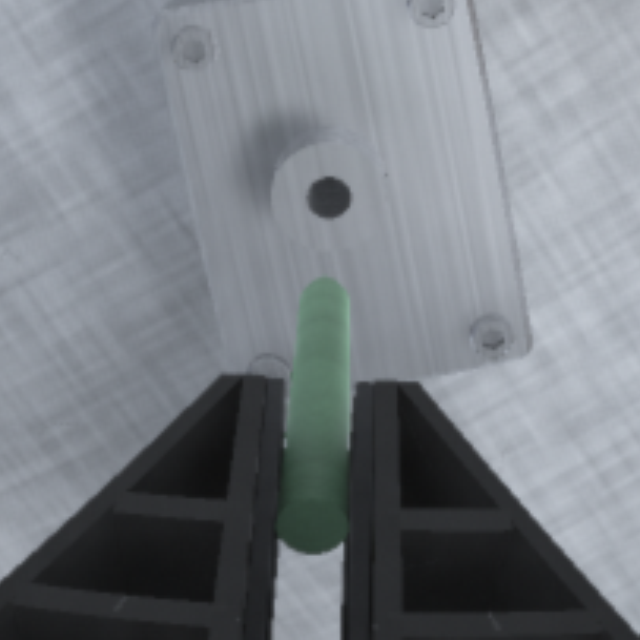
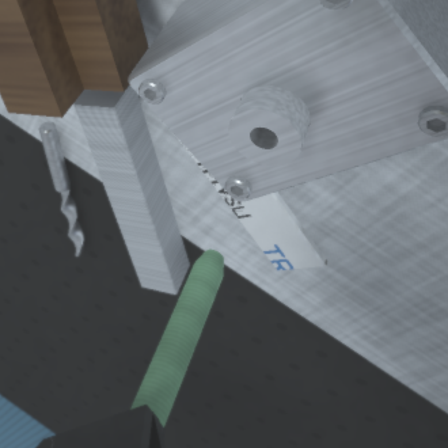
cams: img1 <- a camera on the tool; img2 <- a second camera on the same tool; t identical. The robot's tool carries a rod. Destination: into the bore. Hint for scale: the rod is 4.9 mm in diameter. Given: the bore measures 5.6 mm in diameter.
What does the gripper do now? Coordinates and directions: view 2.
It's lined up and straight, so guide it straight in.
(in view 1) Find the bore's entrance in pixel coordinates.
[329, 198]
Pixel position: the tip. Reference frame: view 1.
[325, 291]
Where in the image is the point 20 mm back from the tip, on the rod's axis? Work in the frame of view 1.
[320, 378]
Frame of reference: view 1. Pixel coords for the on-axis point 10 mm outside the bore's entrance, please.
[327, 224]
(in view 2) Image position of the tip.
[214, 256]
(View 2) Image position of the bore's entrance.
[263, 138]
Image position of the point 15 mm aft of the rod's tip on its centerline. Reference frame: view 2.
[181, 334]
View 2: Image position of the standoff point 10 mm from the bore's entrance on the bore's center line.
[249, 173]
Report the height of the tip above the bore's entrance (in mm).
30.2
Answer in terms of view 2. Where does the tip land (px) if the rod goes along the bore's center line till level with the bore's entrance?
[263, 138]
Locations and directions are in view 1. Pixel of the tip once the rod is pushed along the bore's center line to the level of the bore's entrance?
[329, 198]
